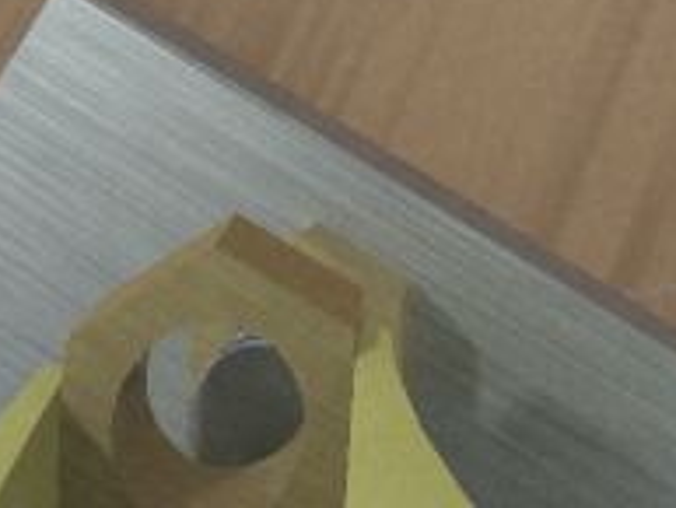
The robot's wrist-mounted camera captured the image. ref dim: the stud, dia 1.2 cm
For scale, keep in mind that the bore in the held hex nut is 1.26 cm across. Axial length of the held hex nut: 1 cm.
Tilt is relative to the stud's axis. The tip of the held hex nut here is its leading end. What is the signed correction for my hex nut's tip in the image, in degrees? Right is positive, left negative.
4.1°

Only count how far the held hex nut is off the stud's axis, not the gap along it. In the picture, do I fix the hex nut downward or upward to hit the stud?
Fix it downward in the picture.

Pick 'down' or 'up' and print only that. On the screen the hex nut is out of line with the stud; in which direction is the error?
up

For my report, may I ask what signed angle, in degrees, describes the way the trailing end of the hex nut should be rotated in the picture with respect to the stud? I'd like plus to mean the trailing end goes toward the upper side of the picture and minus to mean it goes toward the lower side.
+4.7°

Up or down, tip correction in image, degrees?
Down 4.7°
